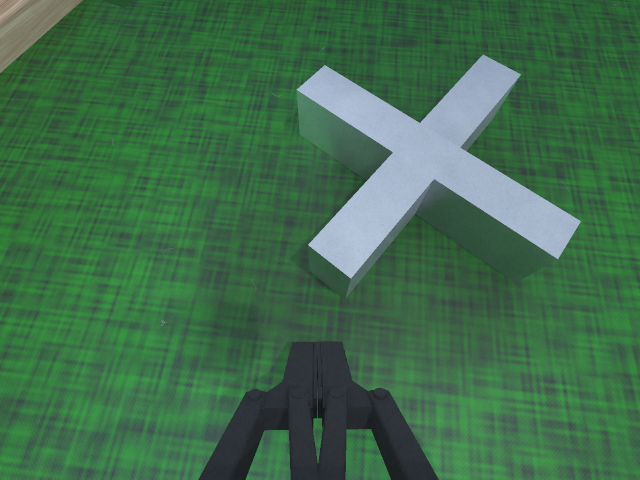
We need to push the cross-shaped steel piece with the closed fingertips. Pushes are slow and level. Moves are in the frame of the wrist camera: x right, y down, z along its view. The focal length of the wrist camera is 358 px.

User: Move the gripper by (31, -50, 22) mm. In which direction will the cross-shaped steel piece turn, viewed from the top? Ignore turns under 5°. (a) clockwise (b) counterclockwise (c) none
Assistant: c

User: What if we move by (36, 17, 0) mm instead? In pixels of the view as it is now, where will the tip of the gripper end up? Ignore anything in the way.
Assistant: (398, 388)
